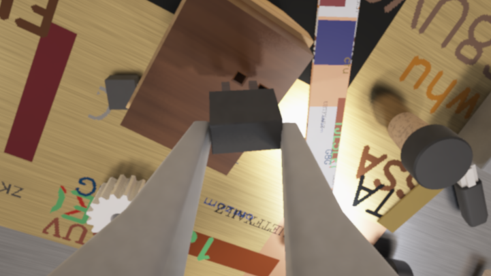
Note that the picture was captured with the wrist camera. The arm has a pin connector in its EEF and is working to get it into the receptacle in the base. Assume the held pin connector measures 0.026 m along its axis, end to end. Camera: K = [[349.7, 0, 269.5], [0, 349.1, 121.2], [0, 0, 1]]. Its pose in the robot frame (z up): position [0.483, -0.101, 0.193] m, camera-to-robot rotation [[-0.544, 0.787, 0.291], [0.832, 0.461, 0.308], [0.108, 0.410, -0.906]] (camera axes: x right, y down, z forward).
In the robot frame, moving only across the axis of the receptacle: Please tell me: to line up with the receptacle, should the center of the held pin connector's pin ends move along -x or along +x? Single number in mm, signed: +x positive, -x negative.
-0.3

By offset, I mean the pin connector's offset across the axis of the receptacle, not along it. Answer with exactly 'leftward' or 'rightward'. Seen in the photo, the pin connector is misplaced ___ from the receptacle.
leftward

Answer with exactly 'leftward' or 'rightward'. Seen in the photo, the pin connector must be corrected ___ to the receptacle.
rightward

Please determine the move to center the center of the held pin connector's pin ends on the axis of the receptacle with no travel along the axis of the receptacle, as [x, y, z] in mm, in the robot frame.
[-0.3, 4.0, 0.0]

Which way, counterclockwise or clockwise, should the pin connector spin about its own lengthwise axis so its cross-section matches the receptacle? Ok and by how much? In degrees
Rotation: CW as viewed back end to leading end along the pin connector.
Clockwise, 32.7°

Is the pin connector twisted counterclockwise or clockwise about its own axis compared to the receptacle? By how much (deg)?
Counterclockwise, 32.7°

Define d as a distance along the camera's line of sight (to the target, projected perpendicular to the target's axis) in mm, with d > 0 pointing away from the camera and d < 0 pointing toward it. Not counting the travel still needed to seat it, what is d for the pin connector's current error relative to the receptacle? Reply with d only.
-1.8

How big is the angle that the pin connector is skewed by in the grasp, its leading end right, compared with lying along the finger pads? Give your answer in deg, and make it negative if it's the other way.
-8.2

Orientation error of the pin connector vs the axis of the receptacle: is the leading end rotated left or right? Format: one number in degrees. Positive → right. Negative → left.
-5.0

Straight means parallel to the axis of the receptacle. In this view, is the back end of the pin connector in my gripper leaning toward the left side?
No

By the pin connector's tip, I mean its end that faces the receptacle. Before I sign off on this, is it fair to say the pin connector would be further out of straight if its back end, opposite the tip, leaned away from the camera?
Yes

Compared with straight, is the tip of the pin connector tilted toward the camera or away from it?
The tip is tilted 6.7° toward the camera.

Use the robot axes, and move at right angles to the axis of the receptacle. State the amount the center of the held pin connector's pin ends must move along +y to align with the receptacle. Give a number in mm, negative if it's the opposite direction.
4.0

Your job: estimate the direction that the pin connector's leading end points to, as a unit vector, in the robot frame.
[-0.14, -0.13, -0.98]

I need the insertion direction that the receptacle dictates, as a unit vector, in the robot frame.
[-0.08, 0.00, -1.00]

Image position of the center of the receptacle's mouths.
(250, 84)

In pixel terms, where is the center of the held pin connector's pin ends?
(239, 84)

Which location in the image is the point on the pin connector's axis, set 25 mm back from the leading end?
(246, 135)

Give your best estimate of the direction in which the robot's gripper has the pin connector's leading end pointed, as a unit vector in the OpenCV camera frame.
[-0.14, -0.57, 0.81]

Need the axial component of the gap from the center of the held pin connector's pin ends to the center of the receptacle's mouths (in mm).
4.3 mm

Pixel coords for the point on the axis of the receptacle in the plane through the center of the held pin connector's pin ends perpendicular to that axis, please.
(251, 90)

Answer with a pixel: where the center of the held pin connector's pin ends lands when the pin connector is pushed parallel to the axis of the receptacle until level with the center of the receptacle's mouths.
(239, 79)

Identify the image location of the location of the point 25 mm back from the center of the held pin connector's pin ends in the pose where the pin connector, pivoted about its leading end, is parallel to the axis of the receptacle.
(237, 125)
